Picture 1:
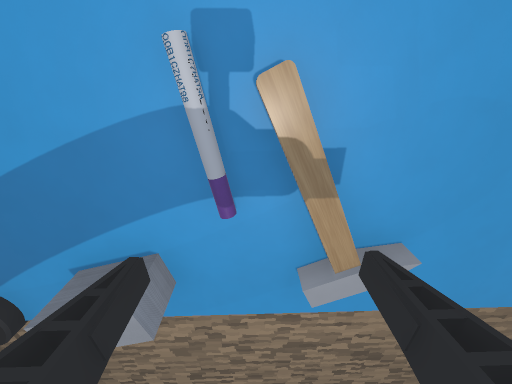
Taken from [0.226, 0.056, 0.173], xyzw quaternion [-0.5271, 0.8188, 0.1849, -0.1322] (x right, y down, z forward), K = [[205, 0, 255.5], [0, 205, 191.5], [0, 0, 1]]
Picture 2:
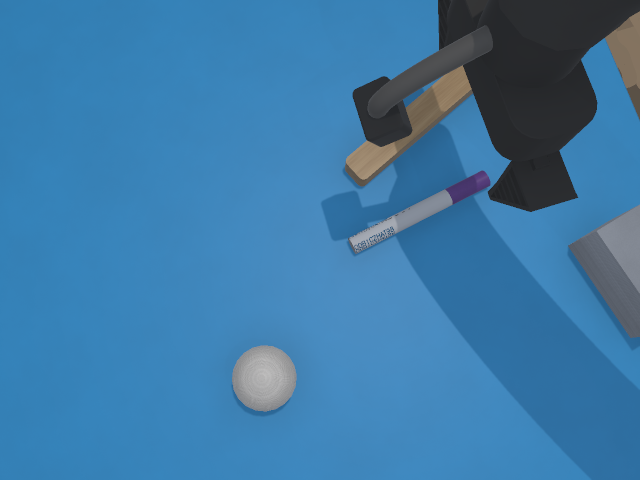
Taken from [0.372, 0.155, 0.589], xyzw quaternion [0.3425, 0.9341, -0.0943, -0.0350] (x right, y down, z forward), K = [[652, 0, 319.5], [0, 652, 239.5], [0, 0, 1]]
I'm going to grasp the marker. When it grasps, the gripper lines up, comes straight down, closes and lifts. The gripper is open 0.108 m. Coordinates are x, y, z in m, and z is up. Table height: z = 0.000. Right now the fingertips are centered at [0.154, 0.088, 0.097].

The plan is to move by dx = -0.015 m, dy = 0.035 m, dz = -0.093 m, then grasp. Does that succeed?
Yes

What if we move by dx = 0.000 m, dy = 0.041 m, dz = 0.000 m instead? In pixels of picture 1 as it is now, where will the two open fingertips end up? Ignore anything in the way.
[82, 292] and [284, 287]

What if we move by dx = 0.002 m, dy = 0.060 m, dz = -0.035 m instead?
[96, 254] and [251, 250]

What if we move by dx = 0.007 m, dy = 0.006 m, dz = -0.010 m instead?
[138, 249] and [339, 244]

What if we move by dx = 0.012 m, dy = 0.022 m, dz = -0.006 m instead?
[103, 258] and [309, 253]

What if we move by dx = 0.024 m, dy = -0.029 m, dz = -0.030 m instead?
[187, 182] and [378, 178]

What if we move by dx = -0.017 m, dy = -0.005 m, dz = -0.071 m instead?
[203, 215] and [331, 212]

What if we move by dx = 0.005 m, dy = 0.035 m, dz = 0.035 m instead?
[15, 366] and [310, 356]

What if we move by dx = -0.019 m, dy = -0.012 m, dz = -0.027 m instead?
[199, 251] and [365, 246]
